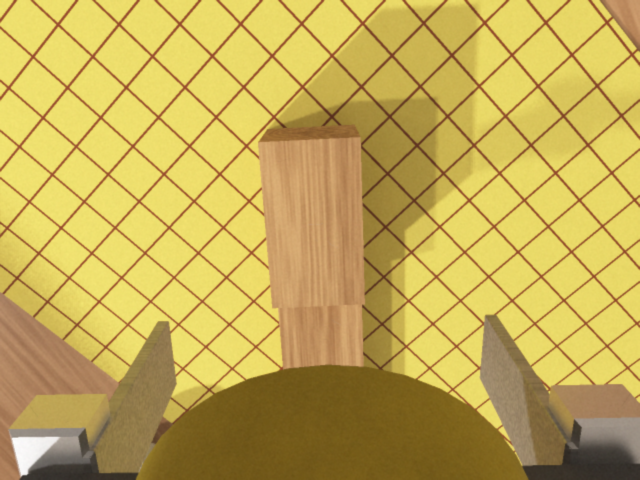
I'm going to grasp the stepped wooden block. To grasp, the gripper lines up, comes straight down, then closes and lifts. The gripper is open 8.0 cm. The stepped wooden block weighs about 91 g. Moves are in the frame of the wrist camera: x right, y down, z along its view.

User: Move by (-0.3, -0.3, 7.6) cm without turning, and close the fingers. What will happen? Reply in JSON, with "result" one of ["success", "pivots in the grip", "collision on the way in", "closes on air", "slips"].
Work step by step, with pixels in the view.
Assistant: Open fingertips: (218, 305) and (418, 301)
Their height above the table: 4.2 cm
Way in: clear.
Between the pads: nothing. They close 0.4 cm short of it.
Answer: {"result": "closes on air"}

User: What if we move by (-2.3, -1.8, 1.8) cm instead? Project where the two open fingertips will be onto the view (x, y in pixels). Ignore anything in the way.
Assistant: (111, 278) and (383, 272)

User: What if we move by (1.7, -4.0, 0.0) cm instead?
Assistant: (237, 198) and (544, 192)

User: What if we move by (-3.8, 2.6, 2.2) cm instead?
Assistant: (68, 422) and (333, 417)

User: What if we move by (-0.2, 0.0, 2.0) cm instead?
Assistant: (183, 338) and (453, 333)

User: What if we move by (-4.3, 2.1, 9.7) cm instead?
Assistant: (136, 354) and (318, 350)

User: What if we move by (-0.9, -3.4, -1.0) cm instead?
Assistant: (126, 218) and (455, 211)

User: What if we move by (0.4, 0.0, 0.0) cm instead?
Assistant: (188, 352) and (495, 346)

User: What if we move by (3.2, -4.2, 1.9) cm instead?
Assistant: (298, 197) and (570, 191)
